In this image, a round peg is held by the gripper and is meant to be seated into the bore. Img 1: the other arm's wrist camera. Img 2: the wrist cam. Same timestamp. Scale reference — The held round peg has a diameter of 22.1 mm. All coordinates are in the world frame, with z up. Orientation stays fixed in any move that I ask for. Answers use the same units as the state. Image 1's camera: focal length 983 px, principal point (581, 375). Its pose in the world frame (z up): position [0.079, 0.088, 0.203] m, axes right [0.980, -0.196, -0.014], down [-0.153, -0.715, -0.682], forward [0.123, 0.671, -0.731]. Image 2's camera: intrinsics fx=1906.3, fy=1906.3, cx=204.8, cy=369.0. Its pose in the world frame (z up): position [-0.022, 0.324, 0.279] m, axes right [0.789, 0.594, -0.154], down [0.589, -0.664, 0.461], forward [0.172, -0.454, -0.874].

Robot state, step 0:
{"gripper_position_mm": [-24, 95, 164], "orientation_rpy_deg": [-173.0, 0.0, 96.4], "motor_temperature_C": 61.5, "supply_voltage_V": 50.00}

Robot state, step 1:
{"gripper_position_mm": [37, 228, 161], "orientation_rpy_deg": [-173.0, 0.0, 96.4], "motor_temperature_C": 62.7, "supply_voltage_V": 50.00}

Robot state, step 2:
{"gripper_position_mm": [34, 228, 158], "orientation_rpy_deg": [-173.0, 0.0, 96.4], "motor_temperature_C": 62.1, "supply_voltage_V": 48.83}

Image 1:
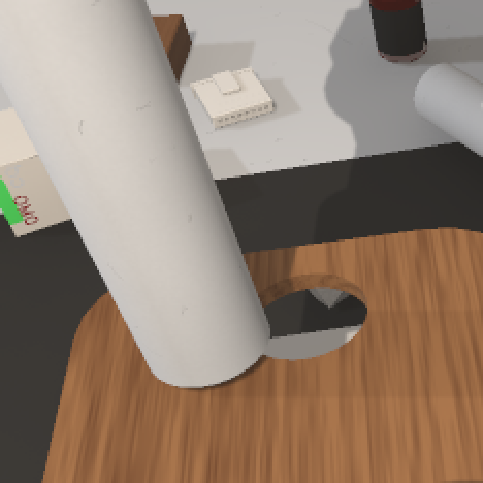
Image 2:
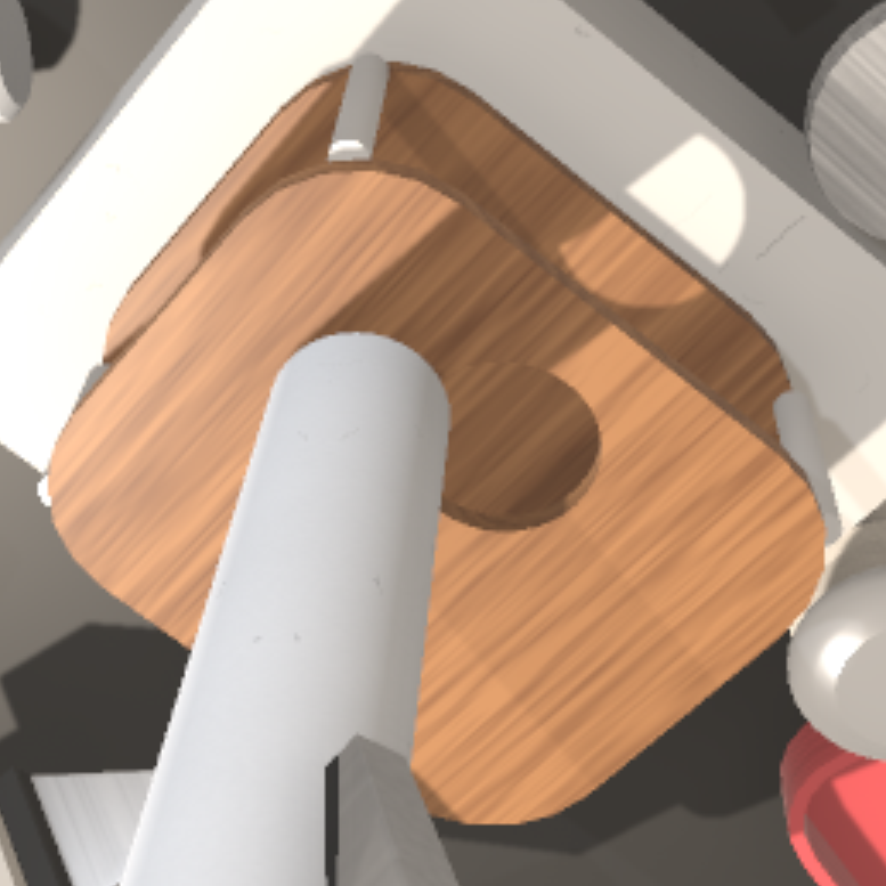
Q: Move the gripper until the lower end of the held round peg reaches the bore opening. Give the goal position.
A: [51, 235, 158]
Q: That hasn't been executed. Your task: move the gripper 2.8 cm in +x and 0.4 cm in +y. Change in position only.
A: [28, 4, 0]
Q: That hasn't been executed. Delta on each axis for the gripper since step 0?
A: [58, 133, -6]
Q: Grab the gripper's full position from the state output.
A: [34, 228, 158]
